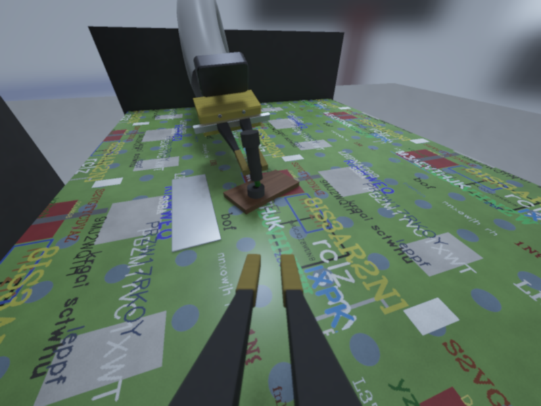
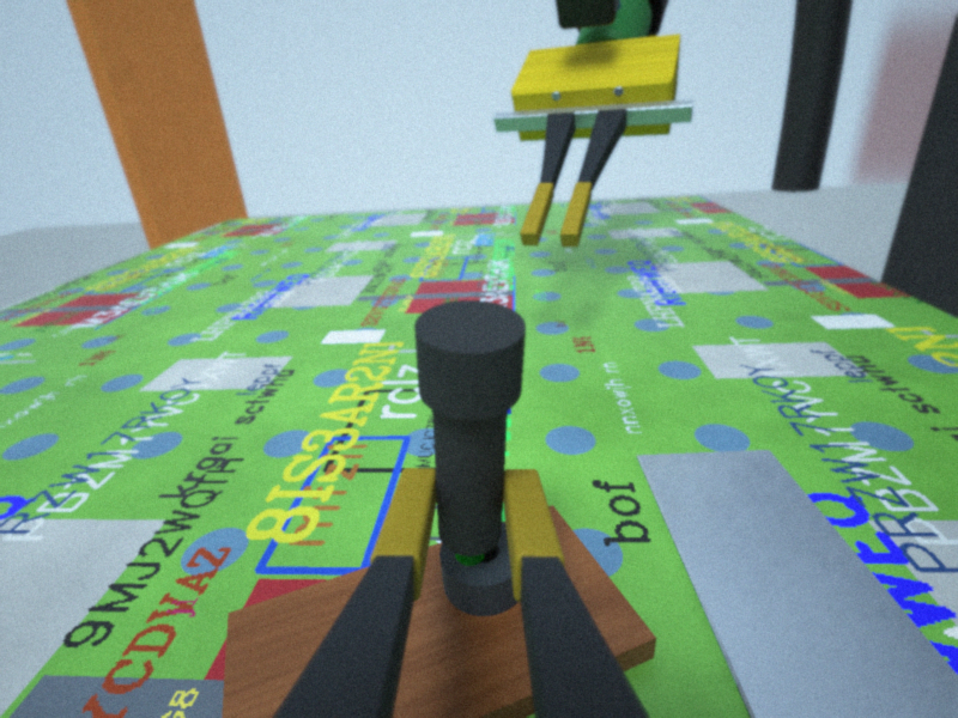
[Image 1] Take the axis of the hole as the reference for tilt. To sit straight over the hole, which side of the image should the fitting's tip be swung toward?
Left
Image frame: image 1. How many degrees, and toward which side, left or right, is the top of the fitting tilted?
6 degrees, left
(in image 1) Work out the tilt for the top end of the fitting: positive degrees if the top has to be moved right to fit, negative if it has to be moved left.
+6°
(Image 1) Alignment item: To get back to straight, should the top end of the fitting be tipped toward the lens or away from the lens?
The top end should be tipped 5° toward the lens.
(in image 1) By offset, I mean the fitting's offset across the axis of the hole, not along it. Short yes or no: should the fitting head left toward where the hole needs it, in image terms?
Yes
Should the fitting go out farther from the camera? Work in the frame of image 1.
No
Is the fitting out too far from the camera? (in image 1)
Yes
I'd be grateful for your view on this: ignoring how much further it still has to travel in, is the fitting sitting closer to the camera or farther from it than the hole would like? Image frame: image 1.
farther
